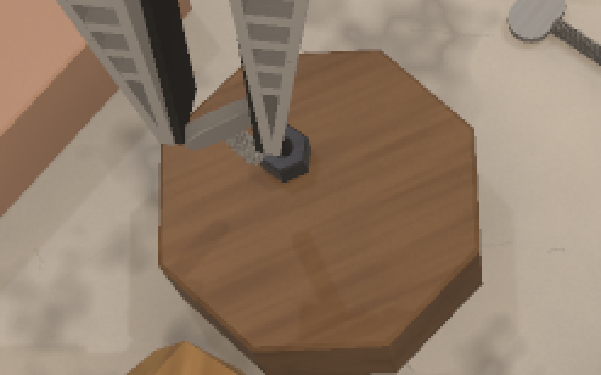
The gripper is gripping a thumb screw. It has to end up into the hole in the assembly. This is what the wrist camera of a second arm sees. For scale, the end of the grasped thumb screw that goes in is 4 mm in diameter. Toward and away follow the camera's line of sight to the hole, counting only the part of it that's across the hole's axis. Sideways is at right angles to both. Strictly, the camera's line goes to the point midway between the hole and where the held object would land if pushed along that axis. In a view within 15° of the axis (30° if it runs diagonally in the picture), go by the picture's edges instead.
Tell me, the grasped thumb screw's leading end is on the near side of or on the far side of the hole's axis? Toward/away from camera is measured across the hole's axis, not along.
Near side
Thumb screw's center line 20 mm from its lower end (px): (232, 133)
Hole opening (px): (282, 146)
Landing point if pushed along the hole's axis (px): (266, 182)
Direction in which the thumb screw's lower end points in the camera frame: [0.00, 0.02, 1.00]
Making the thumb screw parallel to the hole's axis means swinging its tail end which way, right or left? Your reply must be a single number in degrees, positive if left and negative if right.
-5
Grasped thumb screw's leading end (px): (254, 154)
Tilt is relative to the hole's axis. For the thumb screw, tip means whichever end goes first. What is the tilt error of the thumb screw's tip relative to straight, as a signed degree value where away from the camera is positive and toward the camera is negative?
+13°
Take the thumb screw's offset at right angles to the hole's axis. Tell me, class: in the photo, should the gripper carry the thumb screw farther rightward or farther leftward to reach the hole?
It should carry it farther rightward.
